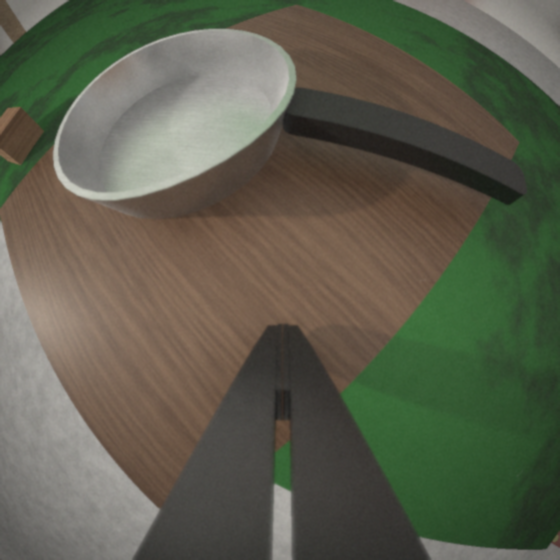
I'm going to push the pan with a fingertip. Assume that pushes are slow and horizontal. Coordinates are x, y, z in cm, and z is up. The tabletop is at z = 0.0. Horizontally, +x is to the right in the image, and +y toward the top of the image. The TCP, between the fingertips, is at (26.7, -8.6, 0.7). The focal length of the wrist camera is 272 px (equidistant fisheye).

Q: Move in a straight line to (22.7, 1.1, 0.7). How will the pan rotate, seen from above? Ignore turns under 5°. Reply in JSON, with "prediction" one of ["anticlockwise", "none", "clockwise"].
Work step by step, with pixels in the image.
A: The push goes from (282, 338) to (207, 150).
In the image, it goes mostly up.
The center of mass is at (191, 118). Projected to the push's height, it's at (194, 125).
The push's line passes through the center of mass.
Pushing up, through the center of mass, slides it with almost no turn.
Answer: {"prediction": "none"}

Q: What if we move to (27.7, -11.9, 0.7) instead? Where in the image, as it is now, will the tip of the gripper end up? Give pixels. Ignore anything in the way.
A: (305, 414)

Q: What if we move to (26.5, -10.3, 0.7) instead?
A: (276, 379)
